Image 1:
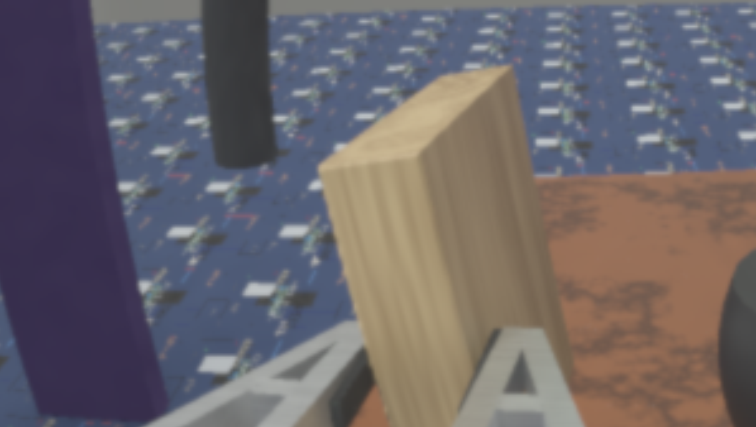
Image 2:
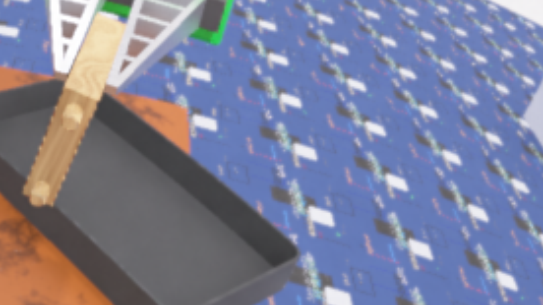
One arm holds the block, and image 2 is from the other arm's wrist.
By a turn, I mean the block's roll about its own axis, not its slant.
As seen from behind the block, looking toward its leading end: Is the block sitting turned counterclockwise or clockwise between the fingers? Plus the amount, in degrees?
9° counterclockwise
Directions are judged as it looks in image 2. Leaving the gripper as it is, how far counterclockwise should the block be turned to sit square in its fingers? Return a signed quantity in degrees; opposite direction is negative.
+9
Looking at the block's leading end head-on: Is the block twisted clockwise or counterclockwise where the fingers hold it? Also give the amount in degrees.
9° clockwise
